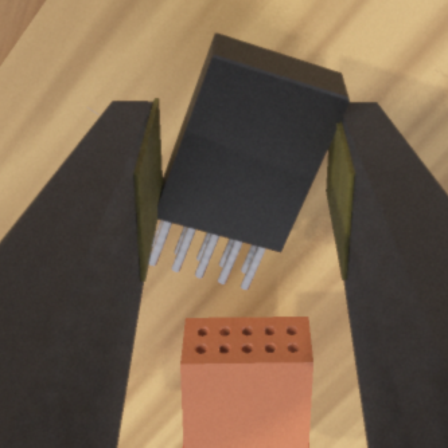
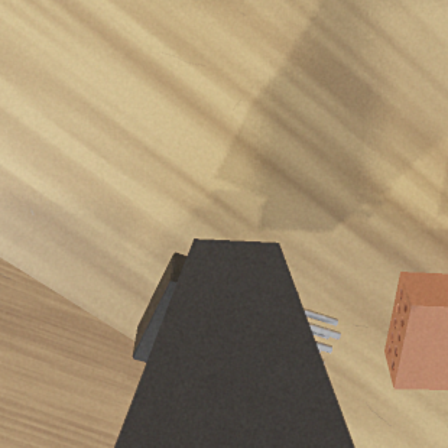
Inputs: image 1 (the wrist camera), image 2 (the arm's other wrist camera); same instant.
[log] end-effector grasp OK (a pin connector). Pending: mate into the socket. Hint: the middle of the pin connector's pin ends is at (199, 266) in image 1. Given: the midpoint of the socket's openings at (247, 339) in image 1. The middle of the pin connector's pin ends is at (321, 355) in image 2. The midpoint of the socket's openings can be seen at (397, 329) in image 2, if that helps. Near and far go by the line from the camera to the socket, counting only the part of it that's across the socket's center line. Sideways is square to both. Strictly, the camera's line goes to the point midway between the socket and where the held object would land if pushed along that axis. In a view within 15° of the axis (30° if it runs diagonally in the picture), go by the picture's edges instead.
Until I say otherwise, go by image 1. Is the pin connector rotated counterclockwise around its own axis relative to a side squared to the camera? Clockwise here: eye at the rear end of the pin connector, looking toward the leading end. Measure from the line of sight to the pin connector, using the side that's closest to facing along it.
yes
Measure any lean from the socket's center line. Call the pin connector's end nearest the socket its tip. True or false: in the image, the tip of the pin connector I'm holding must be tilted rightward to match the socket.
True
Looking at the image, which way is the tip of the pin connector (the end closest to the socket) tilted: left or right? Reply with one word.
left
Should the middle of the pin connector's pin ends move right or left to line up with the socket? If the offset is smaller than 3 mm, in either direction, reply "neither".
right
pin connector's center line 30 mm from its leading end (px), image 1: (269, 95)
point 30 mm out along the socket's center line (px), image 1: (248, 174)
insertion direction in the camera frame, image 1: [-0.02, 0.93, 0.38]
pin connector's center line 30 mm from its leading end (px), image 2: (177, 311)
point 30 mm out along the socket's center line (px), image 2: (242, 325)
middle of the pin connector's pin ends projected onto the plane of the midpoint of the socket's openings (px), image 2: (390, 357)
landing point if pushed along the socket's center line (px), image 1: (201, 338)
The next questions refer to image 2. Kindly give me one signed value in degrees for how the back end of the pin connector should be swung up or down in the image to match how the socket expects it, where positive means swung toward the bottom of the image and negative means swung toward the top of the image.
+13°
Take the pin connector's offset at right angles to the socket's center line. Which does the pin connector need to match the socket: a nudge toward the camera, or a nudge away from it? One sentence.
It needs a nudge toward the camera.
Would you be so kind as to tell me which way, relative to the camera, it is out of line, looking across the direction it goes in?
Away from the camera
